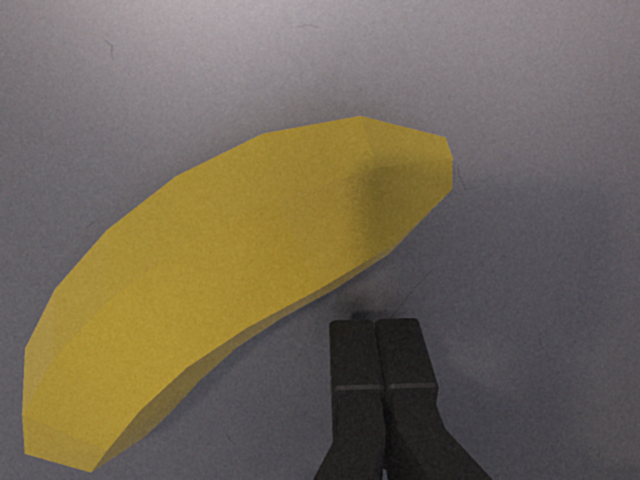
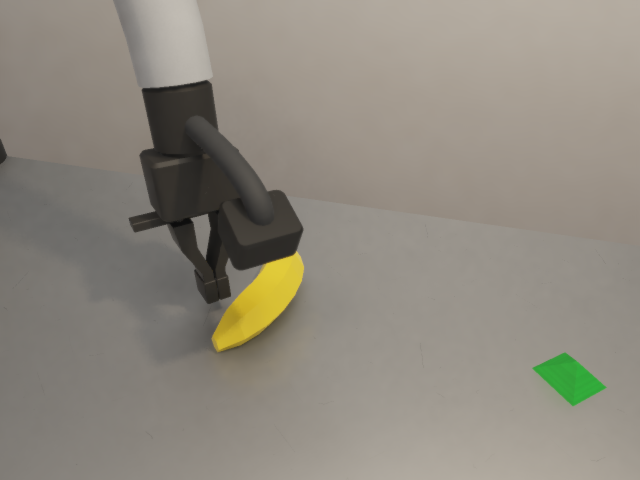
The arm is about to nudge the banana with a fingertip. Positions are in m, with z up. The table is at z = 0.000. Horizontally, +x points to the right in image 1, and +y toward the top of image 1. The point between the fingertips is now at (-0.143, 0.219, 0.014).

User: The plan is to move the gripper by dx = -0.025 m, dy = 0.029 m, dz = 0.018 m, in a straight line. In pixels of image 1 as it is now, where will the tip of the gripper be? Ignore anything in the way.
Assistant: (234, 277)

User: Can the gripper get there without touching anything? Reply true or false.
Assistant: false

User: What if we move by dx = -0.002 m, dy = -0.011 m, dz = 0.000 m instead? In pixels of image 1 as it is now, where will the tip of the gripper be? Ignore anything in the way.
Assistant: (359, 399)

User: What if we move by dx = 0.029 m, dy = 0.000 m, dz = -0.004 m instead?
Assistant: (499, 350)

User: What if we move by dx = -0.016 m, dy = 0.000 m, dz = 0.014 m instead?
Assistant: (298, 407)

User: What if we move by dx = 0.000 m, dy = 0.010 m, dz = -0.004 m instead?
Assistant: (371, 310)

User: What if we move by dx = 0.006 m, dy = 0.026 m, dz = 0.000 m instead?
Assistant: (406, 251)
